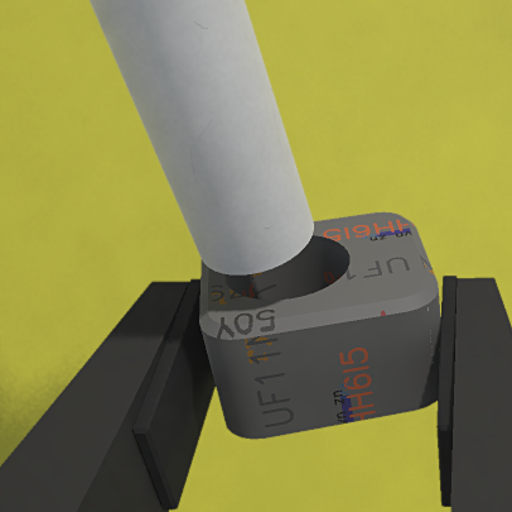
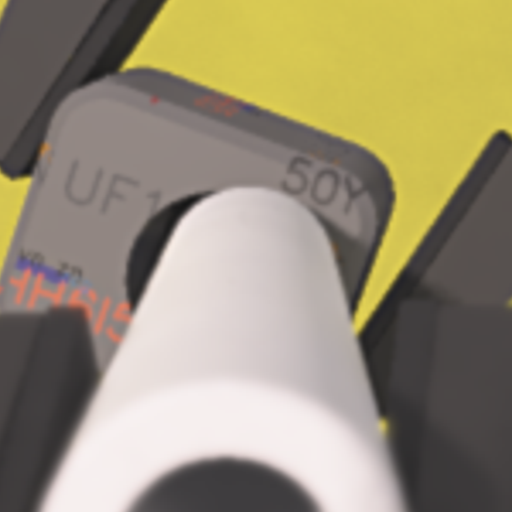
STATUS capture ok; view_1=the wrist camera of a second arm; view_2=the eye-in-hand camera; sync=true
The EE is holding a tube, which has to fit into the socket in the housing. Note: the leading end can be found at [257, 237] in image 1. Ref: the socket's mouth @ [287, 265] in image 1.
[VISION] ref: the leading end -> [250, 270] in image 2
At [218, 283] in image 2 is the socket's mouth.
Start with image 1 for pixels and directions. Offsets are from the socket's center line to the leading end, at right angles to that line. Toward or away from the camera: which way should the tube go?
Away from the camera
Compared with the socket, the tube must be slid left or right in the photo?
Right
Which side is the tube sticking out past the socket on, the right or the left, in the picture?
left
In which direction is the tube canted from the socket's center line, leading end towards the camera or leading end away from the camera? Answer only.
Away
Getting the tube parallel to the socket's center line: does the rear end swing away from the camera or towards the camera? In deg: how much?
Away, 7.0 degrees
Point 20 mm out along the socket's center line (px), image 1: [264, 140]
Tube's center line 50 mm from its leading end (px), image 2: [244, 334]
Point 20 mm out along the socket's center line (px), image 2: [179, 322]
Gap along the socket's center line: 7.7 mm
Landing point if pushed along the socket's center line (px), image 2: [263, 257]
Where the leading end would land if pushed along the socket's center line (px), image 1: [266, 283]
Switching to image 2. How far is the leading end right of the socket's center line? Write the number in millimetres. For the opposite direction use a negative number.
4.6
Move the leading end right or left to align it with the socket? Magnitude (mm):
Left, 4.6 mm
